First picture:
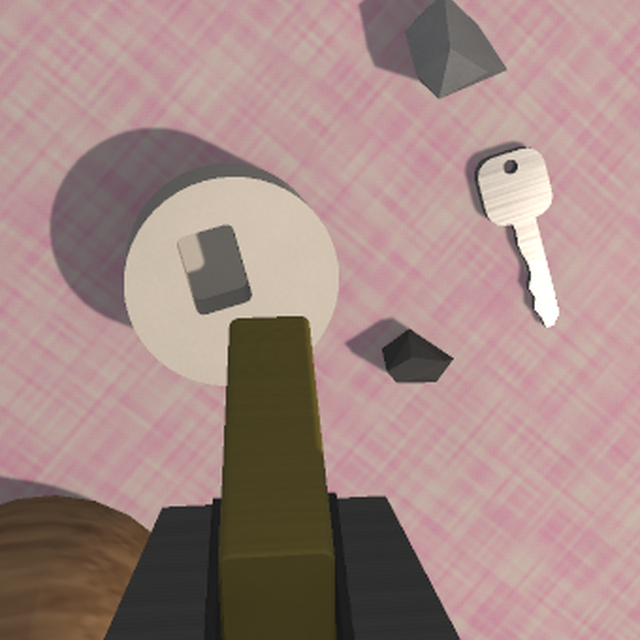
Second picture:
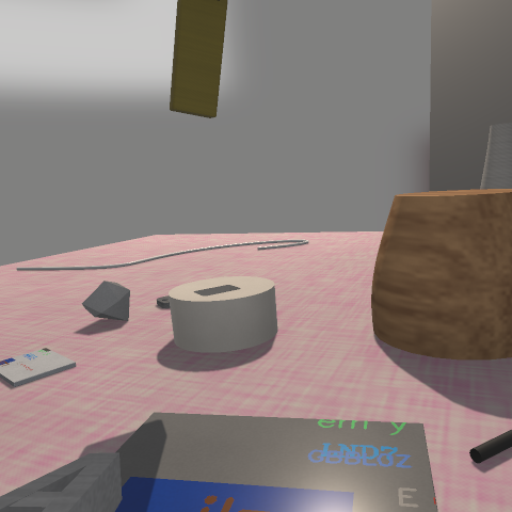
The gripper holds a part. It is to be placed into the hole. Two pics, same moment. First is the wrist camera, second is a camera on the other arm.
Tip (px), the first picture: x=270, y=367
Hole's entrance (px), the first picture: x=214, y=270
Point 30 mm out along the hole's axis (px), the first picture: x=223, y=302
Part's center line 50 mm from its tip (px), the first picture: x=276, y=572
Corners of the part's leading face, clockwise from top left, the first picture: x=228, y=317, x=309, y=314, x=311, y=416, x=233, y=419
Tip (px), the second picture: x=192, y=113
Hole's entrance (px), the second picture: x=217, y=290
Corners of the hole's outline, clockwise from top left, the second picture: x=192, y=291, x=229, y=284, x=242, y=288, x=204, y=296
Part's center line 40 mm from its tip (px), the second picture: x=201, y=13
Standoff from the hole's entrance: 80.1 mm
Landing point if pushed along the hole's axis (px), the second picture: x=210, y=288
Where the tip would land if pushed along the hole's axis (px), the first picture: x=233, y=260
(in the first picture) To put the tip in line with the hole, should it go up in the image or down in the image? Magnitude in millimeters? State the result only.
Down, 2.2 mm
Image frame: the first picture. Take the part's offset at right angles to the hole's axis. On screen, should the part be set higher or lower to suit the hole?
lower
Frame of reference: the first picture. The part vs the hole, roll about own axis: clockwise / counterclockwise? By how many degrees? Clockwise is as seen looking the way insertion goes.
Clockwise, 13°
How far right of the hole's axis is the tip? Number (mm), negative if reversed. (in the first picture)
4.6
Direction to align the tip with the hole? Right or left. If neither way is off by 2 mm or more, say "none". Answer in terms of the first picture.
Left
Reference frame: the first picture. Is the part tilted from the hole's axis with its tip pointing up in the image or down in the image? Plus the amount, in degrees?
Up, 11°
